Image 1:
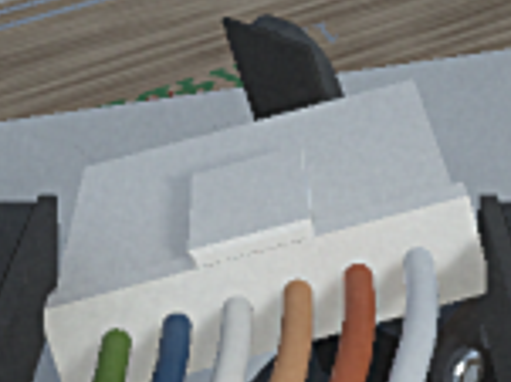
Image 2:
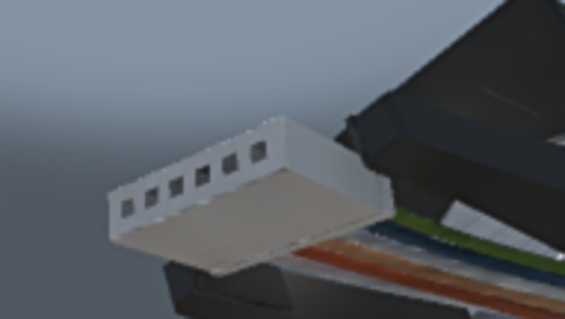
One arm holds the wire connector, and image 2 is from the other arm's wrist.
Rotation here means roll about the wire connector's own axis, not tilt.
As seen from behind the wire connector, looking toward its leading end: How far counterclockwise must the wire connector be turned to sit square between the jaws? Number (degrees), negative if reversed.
-15
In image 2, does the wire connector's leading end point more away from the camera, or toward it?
Toward
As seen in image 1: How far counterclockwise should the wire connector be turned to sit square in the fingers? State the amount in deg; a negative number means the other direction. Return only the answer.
-15
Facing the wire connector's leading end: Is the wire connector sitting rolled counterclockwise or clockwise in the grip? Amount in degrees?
15 degrees clockwise
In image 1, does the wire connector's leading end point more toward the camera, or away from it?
Away
